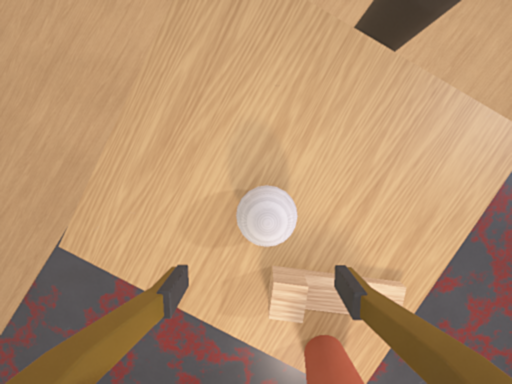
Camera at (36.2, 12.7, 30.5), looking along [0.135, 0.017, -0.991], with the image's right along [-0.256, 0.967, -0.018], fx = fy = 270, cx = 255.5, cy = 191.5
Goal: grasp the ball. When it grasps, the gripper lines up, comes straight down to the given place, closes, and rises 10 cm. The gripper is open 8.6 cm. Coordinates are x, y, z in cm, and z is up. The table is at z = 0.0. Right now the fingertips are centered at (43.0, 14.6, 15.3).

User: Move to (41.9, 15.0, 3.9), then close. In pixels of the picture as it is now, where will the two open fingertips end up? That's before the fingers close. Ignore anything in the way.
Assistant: (225, 216) and (311, 216)

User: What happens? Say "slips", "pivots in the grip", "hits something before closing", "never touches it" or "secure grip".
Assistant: secure grip
